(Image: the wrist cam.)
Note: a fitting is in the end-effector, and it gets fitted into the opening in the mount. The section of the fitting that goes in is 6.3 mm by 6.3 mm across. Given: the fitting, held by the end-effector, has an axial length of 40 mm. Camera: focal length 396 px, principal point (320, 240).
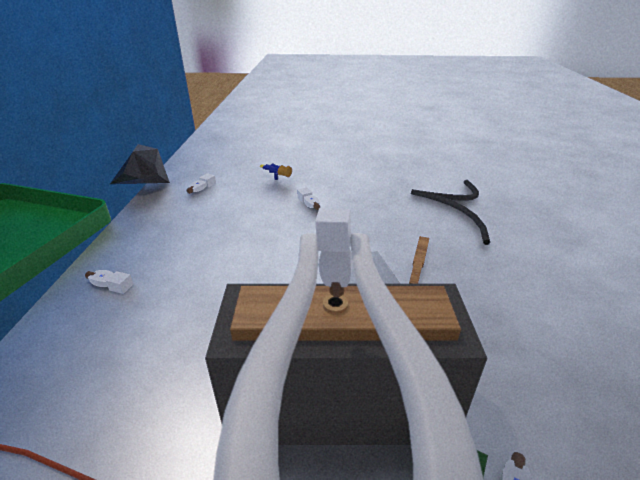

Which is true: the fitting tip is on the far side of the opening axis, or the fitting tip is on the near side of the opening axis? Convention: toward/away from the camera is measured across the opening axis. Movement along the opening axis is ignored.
Near side
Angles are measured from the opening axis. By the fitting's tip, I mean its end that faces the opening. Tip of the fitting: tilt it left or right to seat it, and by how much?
Left by 4°
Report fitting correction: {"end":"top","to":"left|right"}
{"end":"top","to":"right"}
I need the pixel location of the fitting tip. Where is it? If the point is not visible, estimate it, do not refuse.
(337, 293)
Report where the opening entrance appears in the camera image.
(335, 301)
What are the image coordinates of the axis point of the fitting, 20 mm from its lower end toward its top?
(335, 256)
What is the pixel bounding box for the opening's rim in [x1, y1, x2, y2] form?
[328, 297, 342, 306]
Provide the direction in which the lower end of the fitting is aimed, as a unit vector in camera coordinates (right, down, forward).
[0.06, 0.84, 0.54]
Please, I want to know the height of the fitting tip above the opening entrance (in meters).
0.0153
